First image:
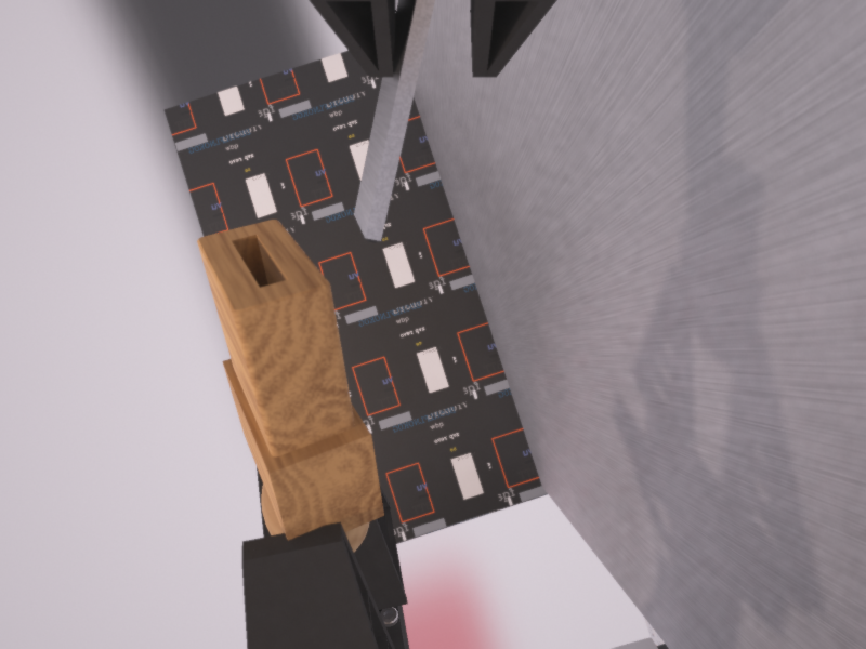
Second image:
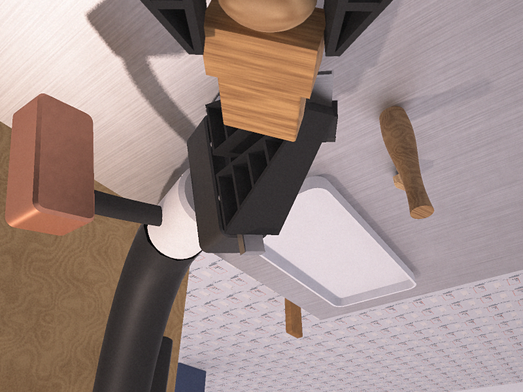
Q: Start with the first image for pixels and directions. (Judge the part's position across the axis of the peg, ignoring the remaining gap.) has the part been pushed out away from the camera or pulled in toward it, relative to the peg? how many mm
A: pulled in toward the camera, 18.7 mm
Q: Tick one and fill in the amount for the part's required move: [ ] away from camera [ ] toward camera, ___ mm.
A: Away from camera, 18.7 mm
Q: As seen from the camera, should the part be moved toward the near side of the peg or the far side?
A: far
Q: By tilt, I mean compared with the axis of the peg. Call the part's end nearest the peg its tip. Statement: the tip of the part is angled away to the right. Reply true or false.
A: false
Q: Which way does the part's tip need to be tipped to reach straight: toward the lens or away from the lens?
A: Away from the lens, by 10.9°.
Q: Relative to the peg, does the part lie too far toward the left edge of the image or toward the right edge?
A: It lies too far toward the left edge.
